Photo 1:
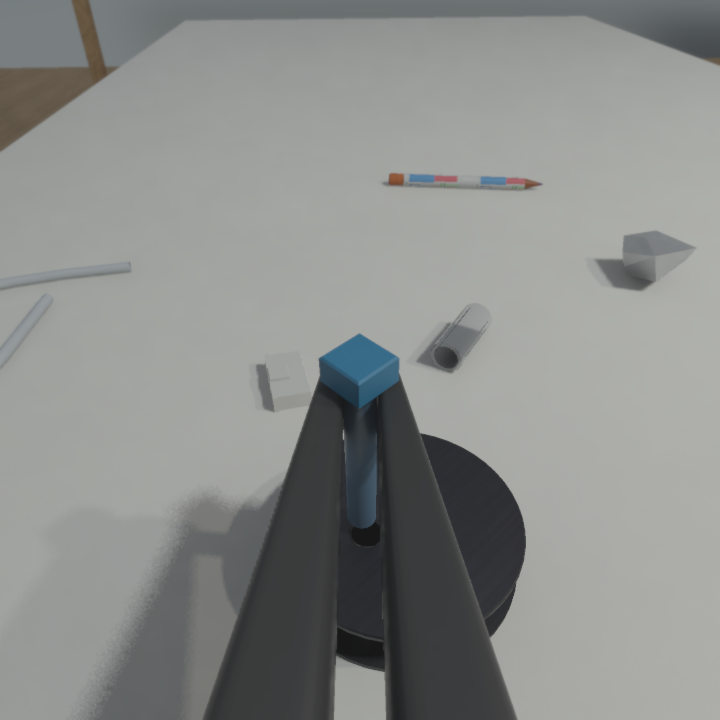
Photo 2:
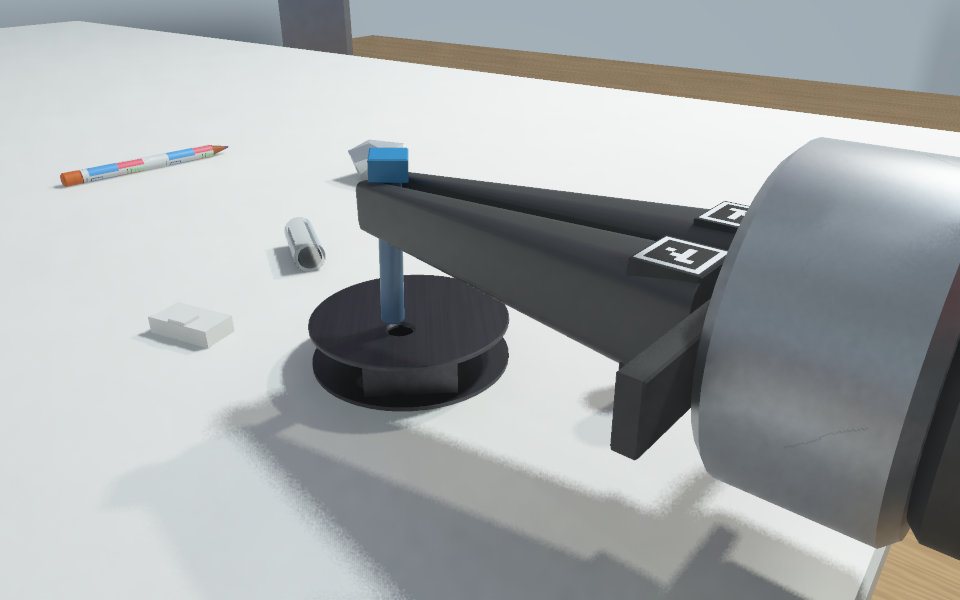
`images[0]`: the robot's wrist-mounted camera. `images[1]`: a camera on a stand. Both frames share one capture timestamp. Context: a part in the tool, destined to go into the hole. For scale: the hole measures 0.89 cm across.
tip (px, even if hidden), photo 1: (361, 517)
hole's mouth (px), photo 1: (366, 531)
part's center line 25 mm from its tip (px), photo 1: (360, 460)
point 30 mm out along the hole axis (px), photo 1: (367, 458)
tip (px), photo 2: (392, 319)
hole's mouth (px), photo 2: (400, 329)
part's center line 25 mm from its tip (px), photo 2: (391, 254)
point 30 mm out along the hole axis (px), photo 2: (395, 249)
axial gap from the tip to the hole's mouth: 4 mm
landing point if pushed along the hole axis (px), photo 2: (393, 328)
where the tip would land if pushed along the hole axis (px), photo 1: (361, 525)

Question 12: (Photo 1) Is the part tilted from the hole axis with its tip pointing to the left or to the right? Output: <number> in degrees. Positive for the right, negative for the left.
0

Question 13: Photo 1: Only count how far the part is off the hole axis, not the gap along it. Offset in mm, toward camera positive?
-2 mm

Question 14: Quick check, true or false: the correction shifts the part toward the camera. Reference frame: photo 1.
True

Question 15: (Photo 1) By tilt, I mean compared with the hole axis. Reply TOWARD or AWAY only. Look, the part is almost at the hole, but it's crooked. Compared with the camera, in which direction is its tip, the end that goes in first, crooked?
AWAY

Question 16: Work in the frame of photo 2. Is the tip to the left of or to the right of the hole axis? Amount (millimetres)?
2 mm left

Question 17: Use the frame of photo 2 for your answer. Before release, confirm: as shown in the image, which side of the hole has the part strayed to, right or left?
Left

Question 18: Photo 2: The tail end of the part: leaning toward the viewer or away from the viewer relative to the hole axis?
toward

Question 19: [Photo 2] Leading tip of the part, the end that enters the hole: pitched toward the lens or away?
Away

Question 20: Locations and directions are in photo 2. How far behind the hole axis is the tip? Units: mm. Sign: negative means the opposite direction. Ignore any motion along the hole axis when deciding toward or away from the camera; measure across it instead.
1
